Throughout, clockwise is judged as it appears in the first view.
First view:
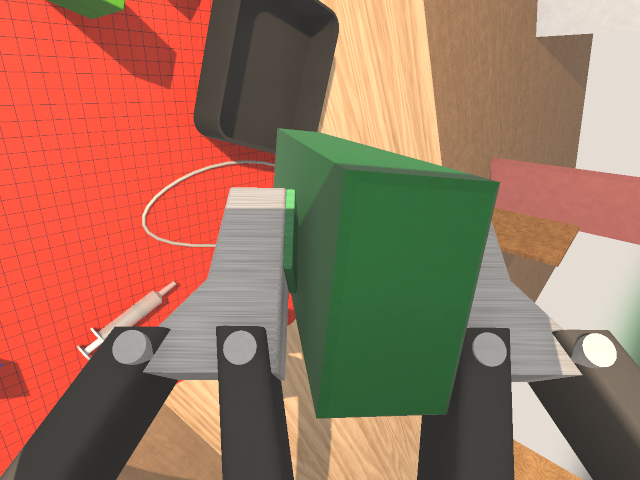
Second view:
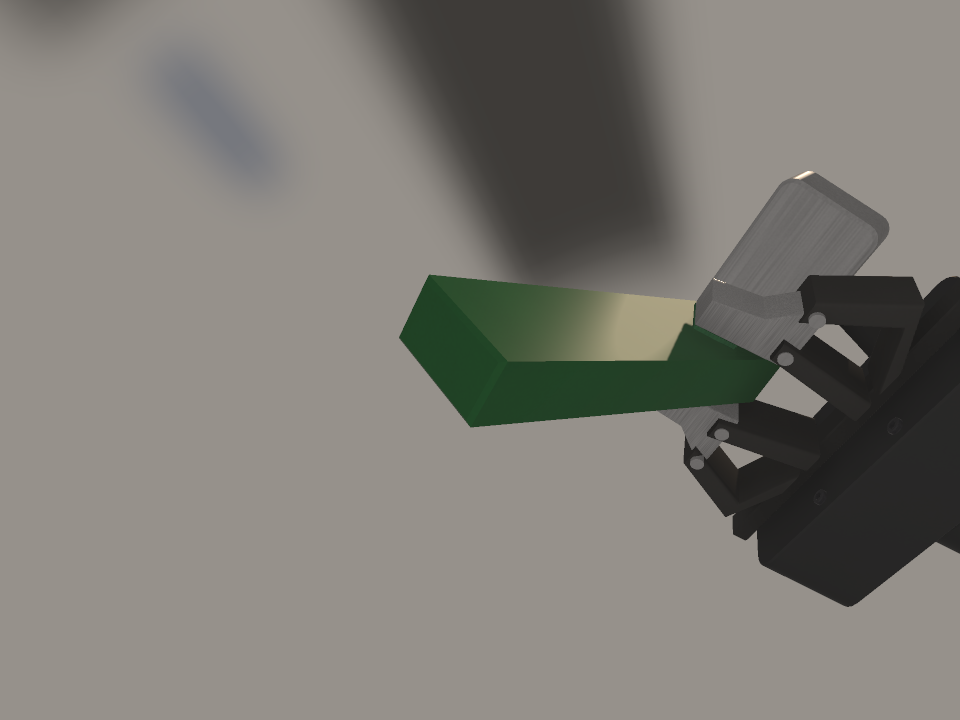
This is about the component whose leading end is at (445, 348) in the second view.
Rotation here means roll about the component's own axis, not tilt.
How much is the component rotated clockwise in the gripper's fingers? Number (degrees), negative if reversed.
5.2
